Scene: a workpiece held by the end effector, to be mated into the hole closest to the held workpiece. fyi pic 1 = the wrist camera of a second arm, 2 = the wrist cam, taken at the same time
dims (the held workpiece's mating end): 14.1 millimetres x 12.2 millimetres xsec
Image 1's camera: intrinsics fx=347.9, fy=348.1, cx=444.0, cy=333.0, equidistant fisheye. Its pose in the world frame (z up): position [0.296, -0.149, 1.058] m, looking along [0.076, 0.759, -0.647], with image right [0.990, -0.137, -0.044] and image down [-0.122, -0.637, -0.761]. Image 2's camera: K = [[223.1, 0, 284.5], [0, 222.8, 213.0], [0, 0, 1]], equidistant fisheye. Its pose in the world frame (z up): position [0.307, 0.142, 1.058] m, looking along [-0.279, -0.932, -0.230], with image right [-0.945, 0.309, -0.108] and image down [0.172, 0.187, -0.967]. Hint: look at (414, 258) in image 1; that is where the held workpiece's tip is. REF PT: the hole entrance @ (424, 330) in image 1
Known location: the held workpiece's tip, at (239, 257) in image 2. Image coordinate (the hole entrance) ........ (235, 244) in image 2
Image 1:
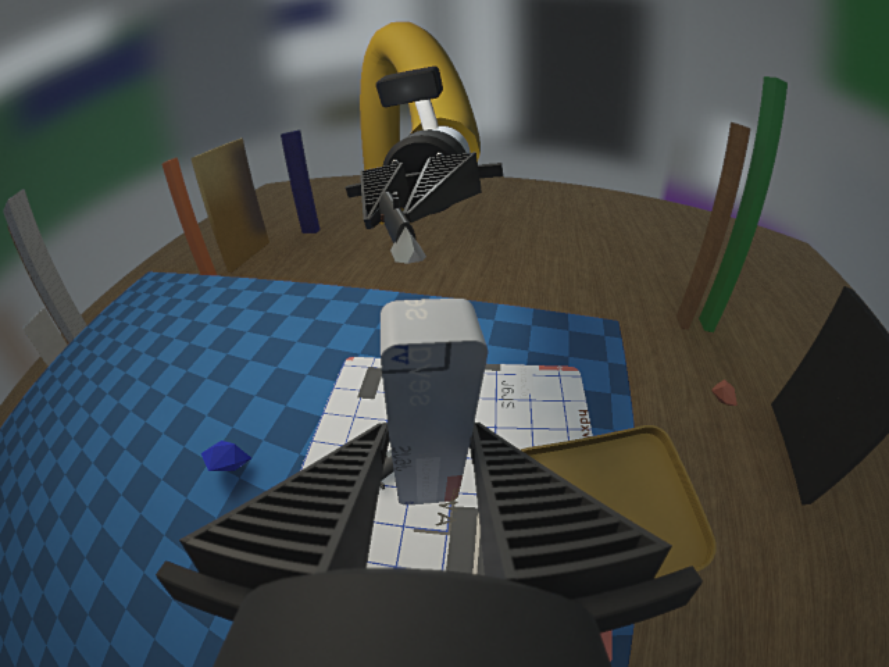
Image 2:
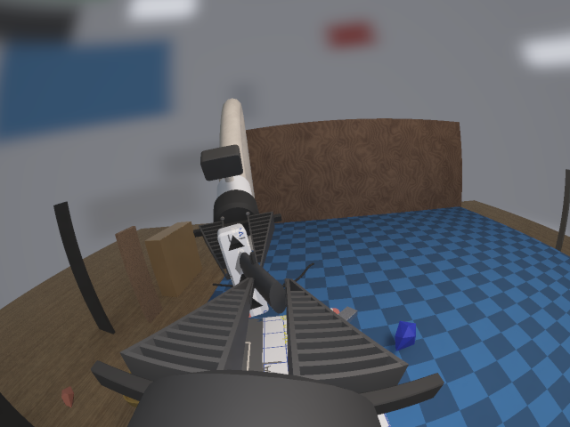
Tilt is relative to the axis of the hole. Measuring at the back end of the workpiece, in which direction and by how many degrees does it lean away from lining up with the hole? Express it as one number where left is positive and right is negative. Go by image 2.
-10°
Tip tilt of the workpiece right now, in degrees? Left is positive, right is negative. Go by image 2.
+10°
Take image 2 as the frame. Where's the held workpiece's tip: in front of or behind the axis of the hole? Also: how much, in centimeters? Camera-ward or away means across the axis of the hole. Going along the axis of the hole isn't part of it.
0.31 cm in front
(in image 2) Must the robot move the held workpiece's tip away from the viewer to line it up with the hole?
Yes
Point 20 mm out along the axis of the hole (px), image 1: (419, 295)
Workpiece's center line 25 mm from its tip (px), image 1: (402, 235)
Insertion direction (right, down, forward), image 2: [-0.31, -0.18, 0.93]
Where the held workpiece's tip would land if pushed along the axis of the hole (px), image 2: (234, 241)
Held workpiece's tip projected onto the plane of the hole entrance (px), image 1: (424, 322)
